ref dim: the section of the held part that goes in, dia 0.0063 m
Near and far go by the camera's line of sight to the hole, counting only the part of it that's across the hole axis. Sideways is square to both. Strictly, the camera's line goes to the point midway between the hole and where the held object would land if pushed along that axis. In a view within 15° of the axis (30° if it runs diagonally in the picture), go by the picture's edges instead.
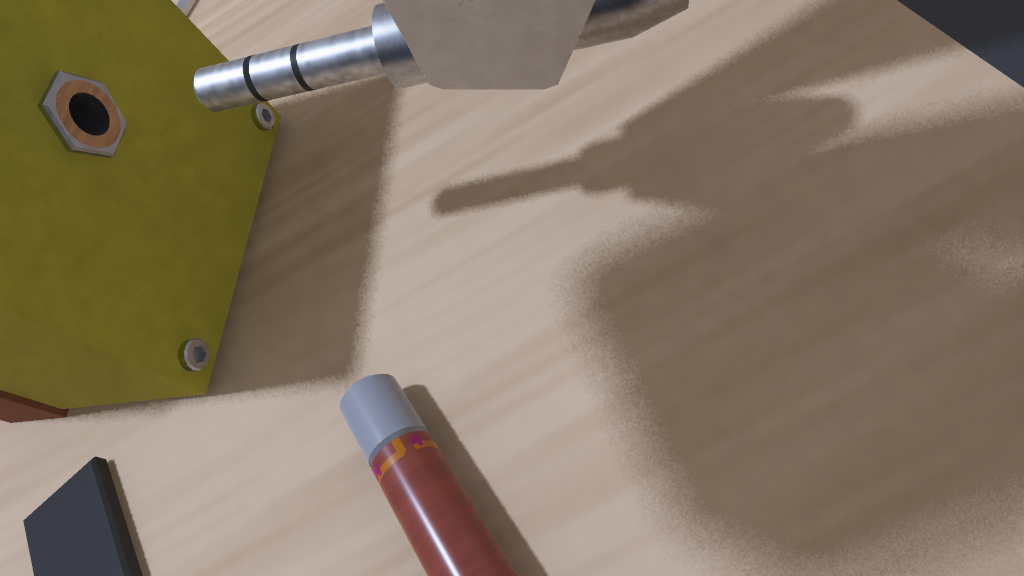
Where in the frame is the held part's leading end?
(204, 91)
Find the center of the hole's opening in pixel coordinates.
(89, 114)
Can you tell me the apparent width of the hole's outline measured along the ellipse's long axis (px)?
49 px
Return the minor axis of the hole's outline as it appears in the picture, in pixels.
33 px
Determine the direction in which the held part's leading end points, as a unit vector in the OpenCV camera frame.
[-0.96, 0.13, 0.24]
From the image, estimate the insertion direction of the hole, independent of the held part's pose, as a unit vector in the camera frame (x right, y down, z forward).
[-0.94, 0.14, 0.31]
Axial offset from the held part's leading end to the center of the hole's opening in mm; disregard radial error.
22.3 mm
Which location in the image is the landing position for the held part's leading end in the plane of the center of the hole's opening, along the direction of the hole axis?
(94, 124)
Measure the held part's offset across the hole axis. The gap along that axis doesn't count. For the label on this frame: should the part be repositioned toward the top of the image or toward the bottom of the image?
Top
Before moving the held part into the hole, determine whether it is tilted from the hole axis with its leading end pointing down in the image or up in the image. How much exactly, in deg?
up, 3°
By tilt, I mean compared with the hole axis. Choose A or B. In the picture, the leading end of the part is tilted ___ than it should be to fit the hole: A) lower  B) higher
B
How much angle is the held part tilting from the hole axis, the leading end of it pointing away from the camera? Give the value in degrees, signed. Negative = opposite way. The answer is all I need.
-4
